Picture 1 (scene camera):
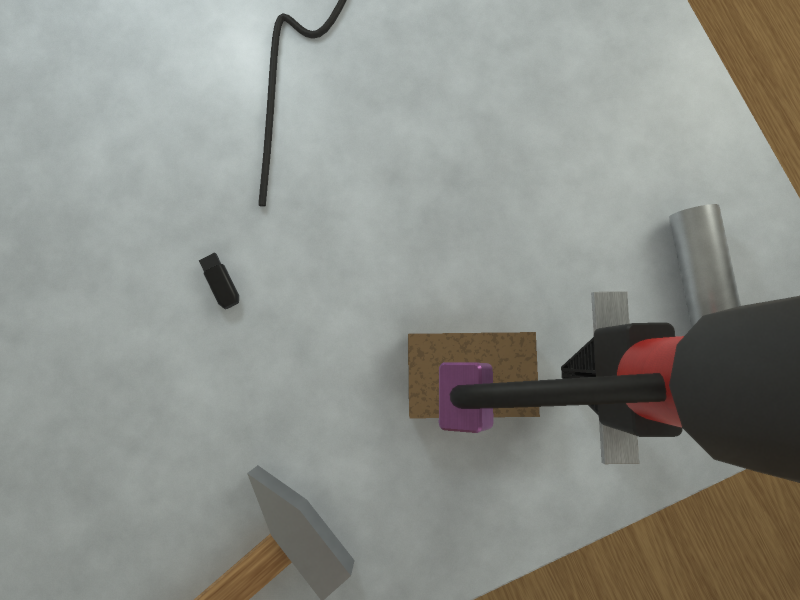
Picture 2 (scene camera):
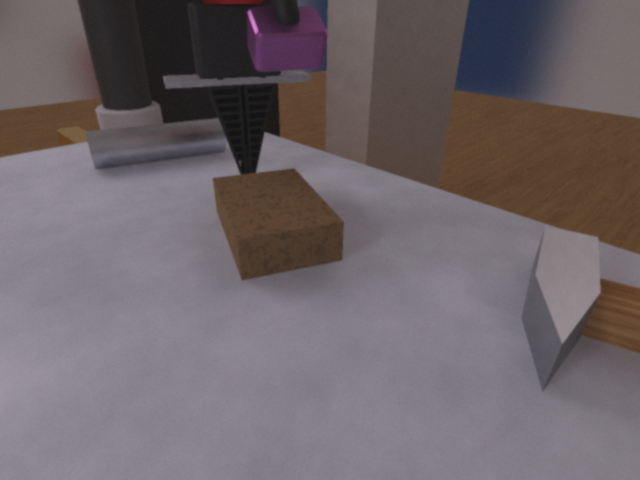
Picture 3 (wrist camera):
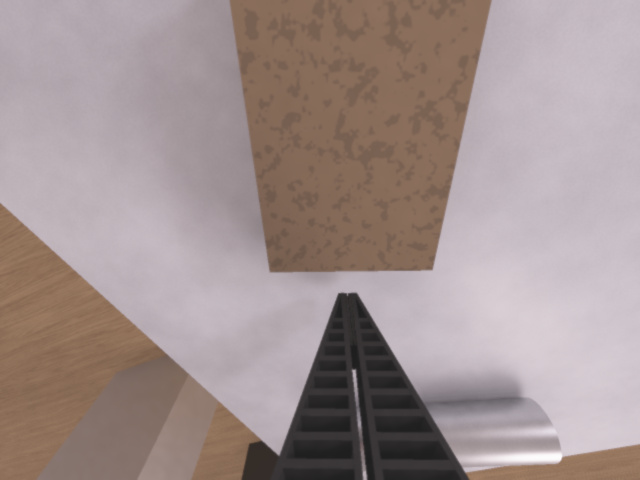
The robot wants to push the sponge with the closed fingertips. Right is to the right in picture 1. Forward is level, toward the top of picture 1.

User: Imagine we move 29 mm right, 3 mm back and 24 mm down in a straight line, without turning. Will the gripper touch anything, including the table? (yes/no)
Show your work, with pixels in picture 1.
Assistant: Path of the gripper's tip: (571, 372) to (594, 375)
Height above the table: 15 mm to -9 mm
After 23 mm, a finger hits the table at (576, 373).
Answer: yes
